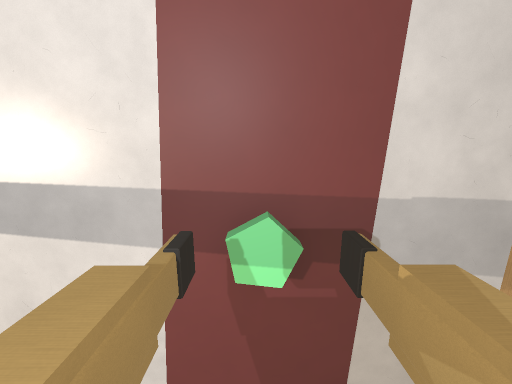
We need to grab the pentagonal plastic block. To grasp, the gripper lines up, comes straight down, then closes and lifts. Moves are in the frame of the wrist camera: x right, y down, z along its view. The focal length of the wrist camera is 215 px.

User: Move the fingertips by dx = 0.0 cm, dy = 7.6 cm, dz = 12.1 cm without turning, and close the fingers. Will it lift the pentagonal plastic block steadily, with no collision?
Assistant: No.

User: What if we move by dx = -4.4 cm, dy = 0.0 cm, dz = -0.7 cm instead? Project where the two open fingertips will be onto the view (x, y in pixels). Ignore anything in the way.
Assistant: [107, 255] and [262, 255]

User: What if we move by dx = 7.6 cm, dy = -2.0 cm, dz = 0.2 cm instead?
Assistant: [331, 216] and [474, 215]

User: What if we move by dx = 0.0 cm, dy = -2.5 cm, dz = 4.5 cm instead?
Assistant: [211, 203] and [317, 203]

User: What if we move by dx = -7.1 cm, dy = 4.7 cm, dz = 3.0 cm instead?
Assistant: [104, 308] and [221, 308]
